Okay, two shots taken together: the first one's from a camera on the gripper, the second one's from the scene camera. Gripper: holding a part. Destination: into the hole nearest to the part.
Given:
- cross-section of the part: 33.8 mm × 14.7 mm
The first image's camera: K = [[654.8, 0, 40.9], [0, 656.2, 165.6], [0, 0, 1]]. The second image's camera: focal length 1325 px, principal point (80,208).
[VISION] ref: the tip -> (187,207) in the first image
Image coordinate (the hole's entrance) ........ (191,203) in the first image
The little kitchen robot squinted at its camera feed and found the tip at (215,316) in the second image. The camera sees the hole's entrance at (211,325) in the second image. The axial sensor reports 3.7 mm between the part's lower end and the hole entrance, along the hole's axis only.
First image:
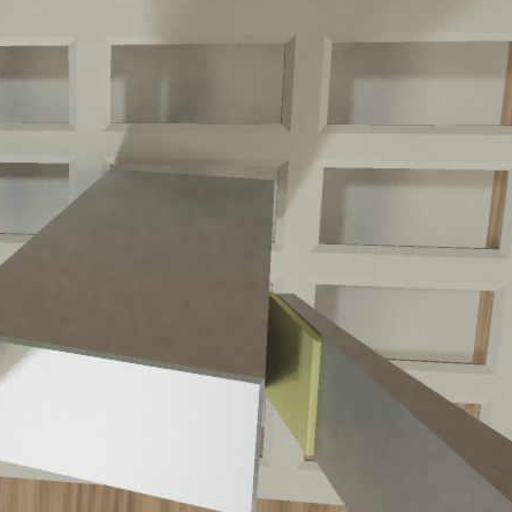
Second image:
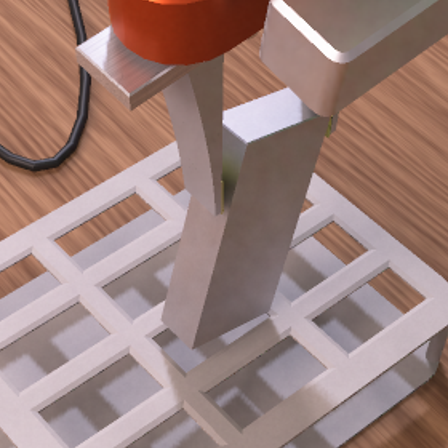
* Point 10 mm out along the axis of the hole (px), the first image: (196,215)

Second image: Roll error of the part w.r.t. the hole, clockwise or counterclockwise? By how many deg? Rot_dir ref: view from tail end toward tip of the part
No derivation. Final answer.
0 degrees
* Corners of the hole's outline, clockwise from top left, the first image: (109,164), (279,167), (275,243), (108,238)
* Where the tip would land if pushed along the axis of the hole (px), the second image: (214,323)
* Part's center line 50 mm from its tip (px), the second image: (249,194)
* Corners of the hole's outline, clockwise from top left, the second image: (151,336), (235,282), (271,314), (186,371)

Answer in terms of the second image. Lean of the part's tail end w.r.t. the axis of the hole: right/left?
Right

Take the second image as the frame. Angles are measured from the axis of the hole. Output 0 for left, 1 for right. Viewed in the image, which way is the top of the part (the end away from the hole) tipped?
1
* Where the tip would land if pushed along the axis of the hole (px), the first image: (186,203)
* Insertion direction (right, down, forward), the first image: [0.14, -0.18, 0.97]
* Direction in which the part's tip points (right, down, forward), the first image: [0.34, -0.21, 0.92]

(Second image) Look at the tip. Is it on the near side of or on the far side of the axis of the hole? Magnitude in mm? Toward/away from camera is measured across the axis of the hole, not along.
Far side, 0.8 mm

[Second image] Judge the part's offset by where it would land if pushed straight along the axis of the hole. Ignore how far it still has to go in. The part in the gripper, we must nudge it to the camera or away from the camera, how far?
To the camera, 0.8 mm.

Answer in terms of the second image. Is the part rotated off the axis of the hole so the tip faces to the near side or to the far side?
Near side

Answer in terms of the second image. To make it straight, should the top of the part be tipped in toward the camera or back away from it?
It should be tipped 10 degrees in toward the camera.
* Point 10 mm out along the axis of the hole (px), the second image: (214,306)
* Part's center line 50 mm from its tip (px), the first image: (141,301)

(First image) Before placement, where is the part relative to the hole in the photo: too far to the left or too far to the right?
It's too far to the left.

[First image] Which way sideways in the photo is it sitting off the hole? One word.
left
